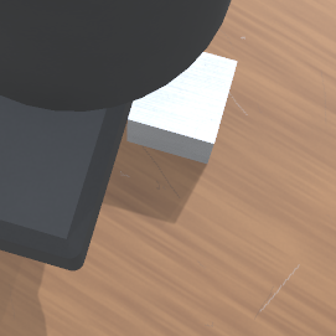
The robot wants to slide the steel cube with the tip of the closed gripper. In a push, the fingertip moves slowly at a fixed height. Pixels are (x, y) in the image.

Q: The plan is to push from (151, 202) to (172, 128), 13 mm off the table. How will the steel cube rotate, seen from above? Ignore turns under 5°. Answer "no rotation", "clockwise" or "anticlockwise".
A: no rotation

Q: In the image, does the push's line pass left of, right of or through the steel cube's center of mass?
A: Through it

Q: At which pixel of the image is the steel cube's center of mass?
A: (180, 102)
